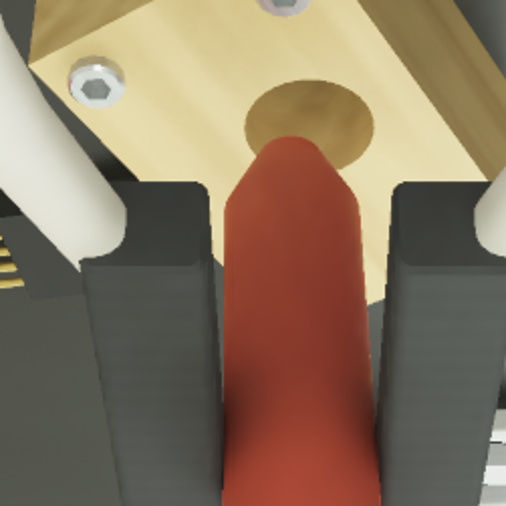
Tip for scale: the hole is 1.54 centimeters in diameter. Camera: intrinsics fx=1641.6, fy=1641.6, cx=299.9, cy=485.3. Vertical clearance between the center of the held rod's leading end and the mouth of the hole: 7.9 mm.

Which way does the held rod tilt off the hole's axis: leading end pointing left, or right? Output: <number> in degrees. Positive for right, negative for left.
-1.1
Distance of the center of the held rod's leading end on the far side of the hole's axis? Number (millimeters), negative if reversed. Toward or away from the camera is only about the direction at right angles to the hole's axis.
-2.6
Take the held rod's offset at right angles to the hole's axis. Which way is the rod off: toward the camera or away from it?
Toward the camera, 2.6 mm.
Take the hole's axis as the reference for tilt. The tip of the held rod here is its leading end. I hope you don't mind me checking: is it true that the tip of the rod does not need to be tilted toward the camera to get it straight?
No
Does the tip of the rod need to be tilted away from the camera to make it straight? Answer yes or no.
no
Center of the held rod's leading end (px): (289, 161)
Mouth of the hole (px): (309, 129)
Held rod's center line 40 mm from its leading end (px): (299, 433)
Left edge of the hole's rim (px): (244, 129)
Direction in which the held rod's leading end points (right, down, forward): [-0.03, -0.79, 0.61]
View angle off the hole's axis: 43.8°
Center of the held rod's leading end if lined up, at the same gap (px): (310, 177)
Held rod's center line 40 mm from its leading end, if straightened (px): (291, 448)
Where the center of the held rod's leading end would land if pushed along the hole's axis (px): (289, 113)
